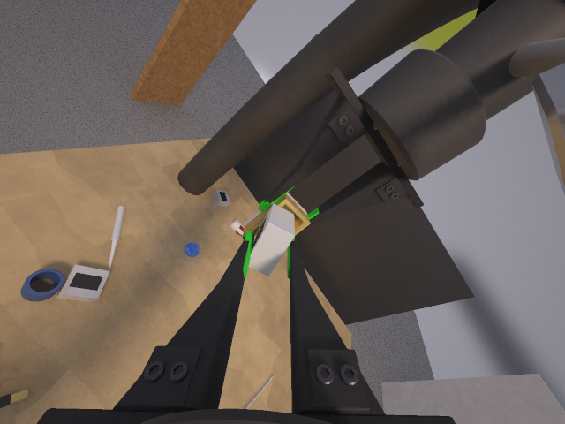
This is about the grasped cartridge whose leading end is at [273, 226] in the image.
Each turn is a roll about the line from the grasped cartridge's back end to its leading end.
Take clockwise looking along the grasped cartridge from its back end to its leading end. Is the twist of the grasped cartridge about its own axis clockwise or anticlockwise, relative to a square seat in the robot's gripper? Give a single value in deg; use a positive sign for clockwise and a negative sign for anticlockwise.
28
